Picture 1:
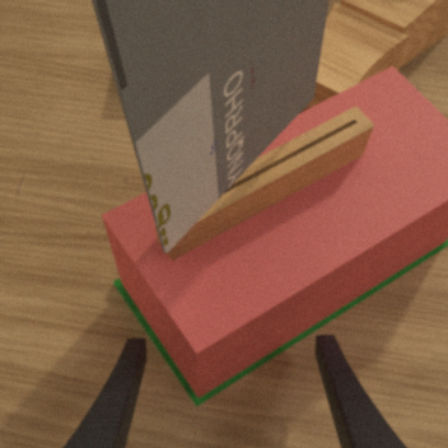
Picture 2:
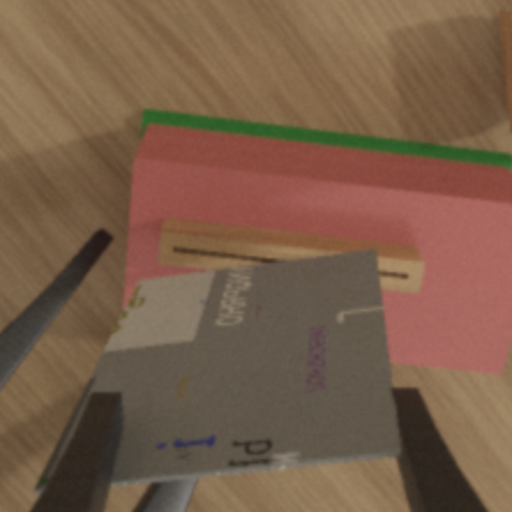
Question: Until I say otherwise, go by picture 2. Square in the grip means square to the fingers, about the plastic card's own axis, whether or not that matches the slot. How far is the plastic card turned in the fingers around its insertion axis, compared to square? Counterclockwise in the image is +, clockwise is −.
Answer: 9°
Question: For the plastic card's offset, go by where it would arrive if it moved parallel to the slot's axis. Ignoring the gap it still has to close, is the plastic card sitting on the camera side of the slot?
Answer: Yes
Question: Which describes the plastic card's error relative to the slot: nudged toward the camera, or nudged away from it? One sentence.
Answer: It's nudged toward the camera.
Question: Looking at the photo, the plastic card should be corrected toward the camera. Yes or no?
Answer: No
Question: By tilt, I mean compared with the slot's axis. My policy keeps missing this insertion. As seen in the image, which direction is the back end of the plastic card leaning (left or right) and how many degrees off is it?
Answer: Left, 5 degrees
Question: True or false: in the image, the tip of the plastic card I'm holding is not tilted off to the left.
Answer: True
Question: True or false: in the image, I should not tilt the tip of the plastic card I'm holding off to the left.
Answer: False
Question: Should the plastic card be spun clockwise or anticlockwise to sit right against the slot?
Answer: clockwise
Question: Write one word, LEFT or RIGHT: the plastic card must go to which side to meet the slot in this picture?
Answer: RIGHT
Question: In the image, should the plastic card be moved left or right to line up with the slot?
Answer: Right
